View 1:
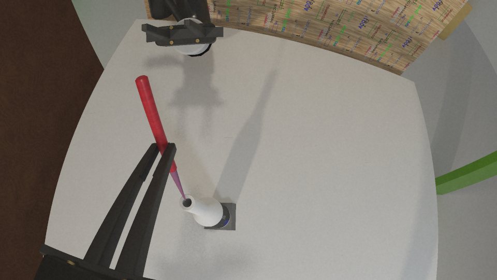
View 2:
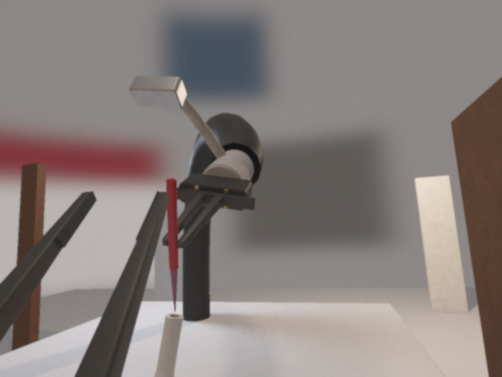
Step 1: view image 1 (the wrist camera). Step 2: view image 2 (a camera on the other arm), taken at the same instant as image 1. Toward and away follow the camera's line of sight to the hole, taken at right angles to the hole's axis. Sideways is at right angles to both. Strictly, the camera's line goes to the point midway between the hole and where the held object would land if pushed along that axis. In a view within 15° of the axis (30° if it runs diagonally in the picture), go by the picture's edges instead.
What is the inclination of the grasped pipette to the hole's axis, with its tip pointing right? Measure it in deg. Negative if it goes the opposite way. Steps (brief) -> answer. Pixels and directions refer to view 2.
Tip at (175, 311)
50 mm back along its center line: (173, 262)
If it were straight, that would be at (184, 255)
The difference has a component of 9.1 px left
At about 1.16 px/mm, that's 9.1 / 1.16 = 7.8 mm
Its tail end leans asin(7.8 / 50) = 9° that way, so its tip points right
=> +9
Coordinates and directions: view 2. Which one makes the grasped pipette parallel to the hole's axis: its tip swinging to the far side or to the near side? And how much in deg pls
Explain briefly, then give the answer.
If it were straight, the grasped pipette would be seen about 73° from end-on
It's seen about 51° from end-on
Its tail end leans 73 - 51 = 22° to the near side, so its tip points to the far side
=> near side, 22°
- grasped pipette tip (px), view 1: (185, 200)
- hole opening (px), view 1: (187, 202)
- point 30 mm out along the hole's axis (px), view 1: (175, 197)
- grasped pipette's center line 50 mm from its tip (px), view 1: (170, 163)
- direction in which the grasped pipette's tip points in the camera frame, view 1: [0.02, 0.74, 0.67]
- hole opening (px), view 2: (174, 315)
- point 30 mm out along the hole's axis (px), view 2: (180, 281)
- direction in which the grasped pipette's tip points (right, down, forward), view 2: [-0.05, 0.95, 0.30]
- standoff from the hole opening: 4.4 mm
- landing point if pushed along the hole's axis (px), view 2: (174, 316)
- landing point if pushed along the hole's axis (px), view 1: (186, 200)
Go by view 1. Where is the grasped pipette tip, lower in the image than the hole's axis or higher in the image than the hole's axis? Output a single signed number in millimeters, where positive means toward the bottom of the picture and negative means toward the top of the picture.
-1.3
